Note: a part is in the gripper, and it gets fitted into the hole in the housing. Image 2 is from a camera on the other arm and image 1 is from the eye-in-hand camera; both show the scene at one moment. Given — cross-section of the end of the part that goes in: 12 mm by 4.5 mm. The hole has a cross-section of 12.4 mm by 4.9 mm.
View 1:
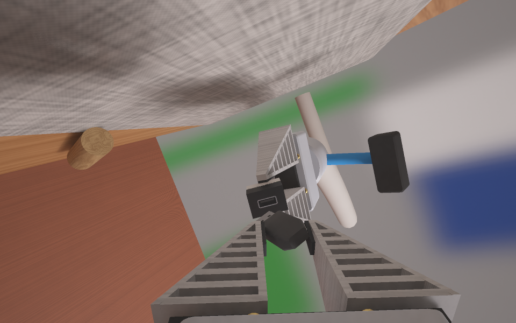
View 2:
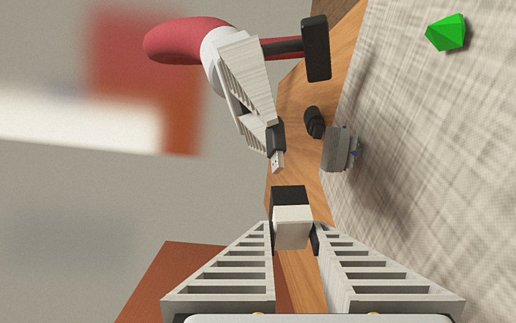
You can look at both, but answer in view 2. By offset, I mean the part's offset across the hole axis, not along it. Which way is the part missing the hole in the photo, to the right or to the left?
It's missing it to the left.
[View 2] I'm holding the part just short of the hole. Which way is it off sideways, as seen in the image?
Left.
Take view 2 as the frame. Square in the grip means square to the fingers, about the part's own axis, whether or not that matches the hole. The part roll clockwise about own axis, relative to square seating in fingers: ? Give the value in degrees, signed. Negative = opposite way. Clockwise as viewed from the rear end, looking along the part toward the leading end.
-28
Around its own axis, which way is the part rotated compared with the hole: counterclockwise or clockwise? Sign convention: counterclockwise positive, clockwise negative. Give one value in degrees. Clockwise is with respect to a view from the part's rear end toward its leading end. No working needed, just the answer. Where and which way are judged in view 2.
+14
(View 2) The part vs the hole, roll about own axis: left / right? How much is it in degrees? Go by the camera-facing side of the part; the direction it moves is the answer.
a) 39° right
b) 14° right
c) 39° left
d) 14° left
b
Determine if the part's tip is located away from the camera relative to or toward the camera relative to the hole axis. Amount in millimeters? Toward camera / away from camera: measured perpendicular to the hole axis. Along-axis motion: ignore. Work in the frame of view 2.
away, 4 mm
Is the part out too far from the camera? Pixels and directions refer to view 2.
Yes
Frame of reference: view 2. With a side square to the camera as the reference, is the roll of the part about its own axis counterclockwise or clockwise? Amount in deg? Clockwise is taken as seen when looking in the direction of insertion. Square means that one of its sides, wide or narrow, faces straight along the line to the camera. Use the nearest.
counterclockwise, 22°
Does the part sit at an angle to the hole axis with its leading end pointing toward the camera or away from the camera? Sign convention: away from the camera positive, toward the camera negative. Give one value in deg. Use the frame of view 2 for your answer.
+24
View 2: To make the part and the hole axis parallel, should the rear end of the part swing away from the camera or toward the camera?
away
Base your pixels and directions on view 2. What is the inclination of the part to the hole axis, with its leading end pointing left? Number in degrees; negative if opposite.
+4
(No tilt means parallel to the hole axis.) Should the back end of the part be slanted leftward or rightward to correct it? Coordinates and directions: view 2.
It should be slanted leftward.
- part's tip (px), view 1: (263, 219)
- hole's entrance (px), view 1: (267, 202)
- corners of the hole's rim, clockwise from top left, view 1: (258, 201), (275, 196), (276, 203), (259, 207)
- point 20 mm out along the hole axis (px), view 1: (269, 211)
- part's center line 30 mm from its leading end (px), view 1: (289, 232)
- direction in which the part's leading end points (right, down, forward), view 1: [-0.42, -0.04, 0.91]
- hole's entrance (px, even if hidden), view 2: (285, 200)
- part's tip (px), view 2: (278, 170)
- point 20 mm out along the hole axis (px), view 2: (281, 175)
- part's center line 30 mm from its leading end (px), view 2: (274, 130)
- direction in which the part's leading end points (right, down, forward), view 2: [0.05, 0.92, -0.40]
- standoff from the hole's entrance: 29 mm
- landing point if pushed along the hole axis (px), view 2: (283, 206)
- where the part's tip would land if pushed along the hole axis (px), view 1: (261, 204)
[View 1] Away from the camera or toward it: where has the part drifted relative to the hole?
Away from it
